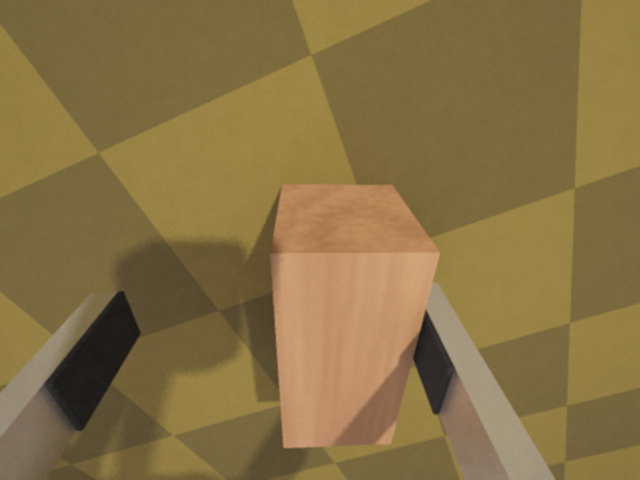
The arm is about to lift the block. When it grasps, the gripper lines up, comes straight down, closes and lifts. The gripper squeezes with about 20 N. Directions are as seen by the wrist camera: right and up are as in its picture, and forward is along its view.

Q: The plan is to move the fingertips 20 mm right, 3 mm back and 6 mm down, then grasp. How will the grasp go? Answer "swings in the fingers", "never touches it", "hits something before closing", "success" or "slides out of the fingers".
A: success

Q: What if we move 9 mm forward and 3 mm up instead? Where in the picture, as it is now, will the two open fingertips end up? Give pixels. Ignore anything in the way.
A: (152, 294) and (395, 287)

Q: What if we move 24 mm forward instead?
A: (176, 295) and (384, 289)

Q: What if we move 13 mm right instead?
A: (182, 312) and (451, 303)
